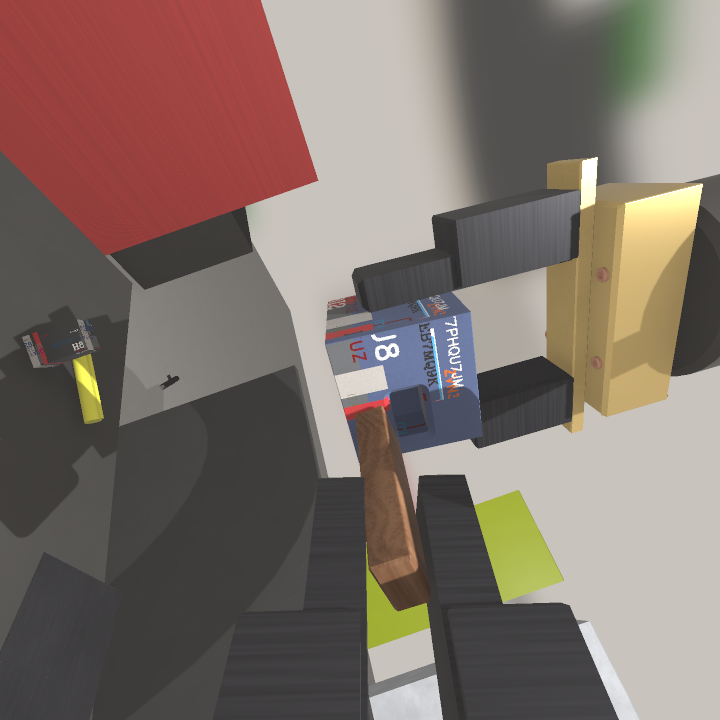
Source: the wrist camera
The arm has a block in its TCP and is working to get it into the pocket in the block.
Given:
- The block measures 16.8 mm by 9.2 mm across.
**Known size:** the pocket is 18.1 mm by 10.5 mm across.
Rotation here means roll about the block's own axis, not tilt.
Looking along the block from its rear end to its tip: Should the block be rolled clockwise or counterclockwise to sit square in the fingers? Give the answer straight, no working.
Clockwise

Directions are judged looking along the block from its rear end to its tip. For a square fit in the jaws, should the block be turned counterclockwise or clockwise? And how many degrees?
Clockwise, 20 deg

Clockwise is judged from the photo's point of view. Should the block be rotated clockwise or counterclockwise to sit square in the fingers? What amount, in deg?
Clockwise, 20 deg
